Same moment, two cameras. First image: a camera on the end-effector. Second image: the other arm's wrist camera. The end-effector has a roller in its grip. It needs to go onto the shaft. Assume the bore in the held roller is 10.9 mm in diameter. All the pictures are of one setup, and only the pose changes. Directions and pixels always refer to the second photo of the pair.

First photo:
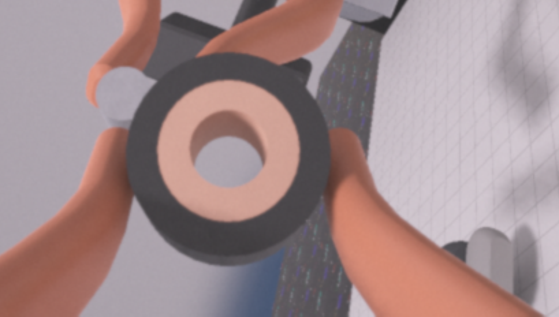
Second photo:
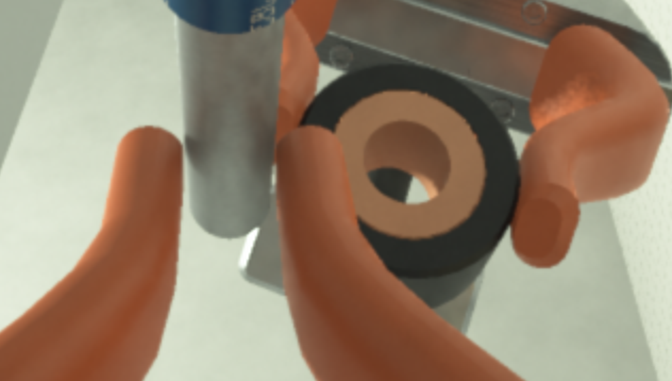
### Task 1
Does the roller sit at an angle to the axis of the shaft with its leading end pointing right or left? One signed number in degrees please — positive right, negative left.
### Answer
1
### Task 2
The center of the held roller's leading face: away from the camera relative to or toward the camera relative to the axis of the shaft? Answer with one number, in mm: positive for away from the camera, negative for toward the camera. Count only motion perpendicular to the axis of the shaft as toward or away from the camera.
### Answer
11.4
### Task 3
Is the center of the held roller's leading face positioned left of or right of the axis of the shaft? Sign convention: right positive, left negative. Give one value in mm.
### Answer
20.2
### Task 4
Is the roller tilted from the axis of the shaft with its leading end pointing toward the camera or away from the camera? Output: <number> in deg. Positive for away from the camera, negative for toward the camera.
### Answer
0

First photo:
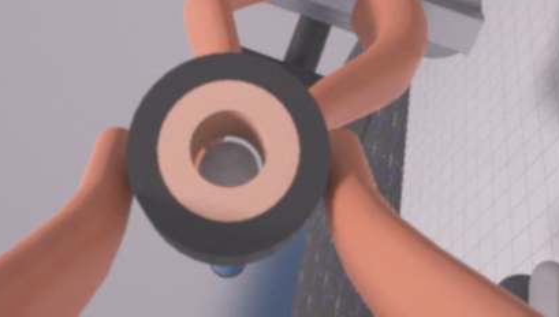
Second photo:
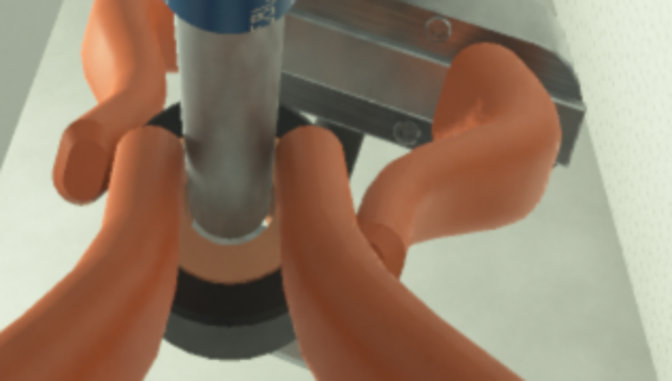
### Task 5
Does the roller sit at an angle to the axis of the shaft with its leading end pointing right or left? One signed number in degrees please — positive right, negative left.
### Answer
0
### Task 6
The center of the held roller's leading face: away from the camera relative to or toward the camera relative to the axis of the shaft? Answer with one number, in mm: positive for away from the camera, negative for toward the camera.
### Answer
0.0
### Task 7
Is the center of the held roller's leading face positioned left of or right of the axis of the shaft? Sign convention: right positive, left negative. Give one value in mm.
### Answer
0.0
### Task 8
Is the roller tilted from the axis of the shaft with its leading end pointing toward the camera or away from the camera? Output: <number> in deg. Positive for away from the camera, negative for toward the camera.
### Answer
0

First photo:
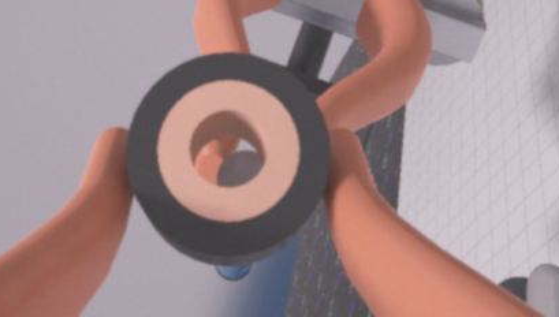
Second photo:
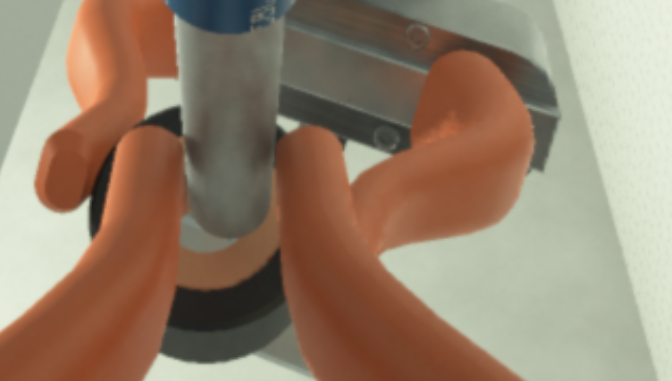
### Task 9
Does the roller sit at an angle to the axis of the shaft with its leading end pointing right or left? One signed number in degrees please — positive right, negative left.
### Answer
0
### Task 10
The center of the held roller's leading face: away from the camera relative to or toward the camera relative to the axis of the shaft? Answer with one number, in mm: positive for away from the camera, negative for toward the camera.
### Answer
0.8
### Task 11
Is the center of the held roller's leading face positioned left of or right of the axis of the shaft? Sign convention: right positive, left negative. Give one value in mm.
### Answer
-2.8
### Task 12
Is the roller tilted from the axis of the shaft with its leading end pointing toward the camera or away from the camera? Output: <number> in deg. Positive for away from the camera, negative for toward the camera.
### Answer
0

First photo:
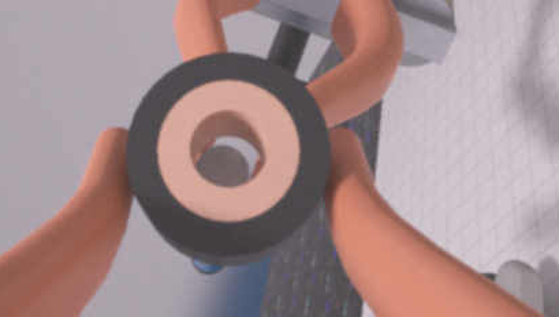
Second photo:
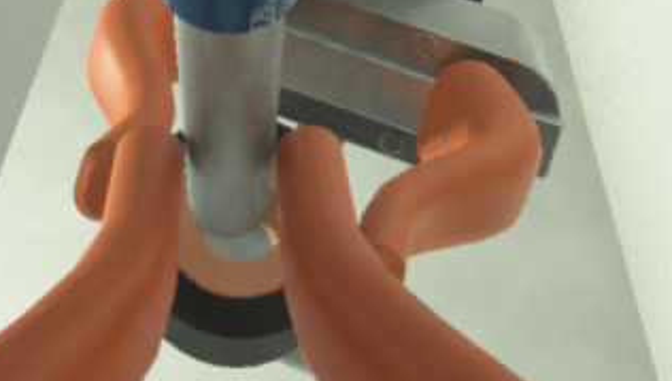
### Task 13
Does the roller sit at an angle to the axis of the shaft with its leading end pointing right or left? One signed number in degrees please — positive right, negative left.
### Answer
2
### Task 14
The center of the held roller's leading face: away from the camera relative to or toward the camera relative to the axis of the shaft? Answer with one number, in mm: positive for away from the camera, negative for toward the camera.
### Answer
1.5
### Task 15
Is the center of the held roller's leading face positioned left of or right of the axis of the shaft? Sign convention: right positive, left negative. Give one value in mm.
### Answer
1.3
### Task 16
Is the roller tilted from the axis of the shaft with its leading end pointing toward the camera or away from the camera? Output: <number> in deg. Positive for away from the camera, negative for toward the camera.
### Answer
-1
